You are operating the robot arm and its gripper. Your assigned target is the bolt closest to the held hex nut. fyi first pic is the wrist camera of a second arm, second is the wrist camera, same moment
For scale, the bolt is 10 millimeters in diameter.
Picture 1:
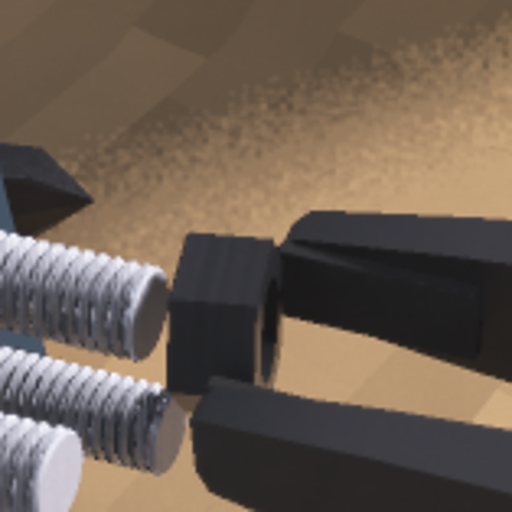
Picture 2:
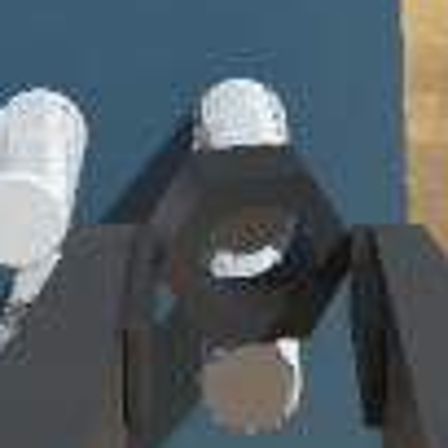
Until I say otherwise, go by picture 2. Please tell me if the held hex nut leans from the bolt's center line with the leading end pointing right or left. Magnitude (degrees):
left, 11.2°
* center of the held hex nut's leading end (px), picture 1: (184, 323)
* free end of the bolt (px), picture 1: (150, 315)
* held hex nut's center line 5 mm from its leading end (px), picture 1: (234, 328)
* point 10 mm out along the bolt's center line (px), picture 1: (245, 338)
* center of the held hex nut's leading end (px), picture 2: (240, 225)
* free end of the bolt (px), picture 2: (240, 210)
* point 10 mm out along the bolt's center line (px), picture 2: (240, 252)
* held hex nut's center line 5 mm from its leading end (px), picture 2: (251, 245)
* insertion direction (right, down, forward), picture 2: [0.01, -0.32, 0.95]
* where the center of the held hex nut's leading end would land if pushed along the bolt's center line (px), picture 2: (240, 210)
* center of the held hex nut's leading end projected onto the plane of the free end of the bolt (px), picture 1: (150, 315)
